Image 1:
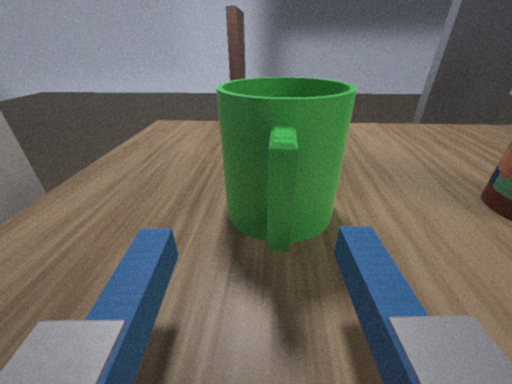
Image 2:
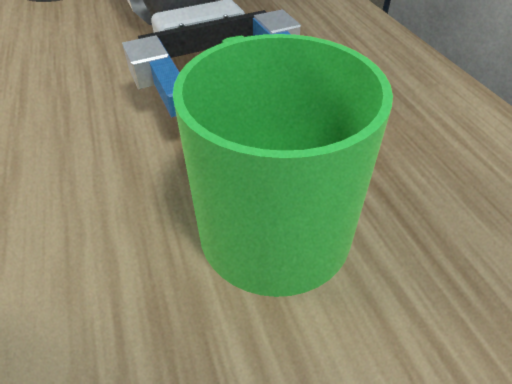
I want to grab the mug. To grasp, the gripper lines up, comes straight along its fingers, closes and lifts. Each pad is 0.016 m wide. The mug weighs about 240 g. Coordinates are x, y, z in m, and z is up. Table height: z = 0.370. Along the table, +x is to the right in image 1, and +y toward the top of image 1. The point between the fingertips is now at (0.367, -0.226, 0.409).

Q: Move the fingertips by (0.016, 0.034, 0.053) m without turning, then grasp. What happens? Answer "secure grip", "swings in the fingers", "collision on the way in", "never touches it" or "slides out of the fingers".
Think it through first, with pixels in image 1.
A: Open fingertips: (210, 102) and (368, 100)
Their height above the table: 0.091 m
Way in: clear.
Between the pads: nothing. They close 0.004 m to the side of it.
Answer: never touches it

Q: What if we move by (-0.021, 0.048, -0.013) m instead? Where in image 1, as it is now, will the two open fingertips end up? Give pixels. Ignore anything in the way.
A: (168, 203) and (278, 202)

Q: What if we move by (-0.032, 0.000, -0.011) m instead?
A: (113, 257) and (265, 256)

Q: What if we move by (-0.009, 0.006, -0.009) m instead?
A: (165, 246) and (311, 244)

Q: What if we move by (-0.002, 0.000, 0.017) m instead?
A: (164, 209) and (338, 207)
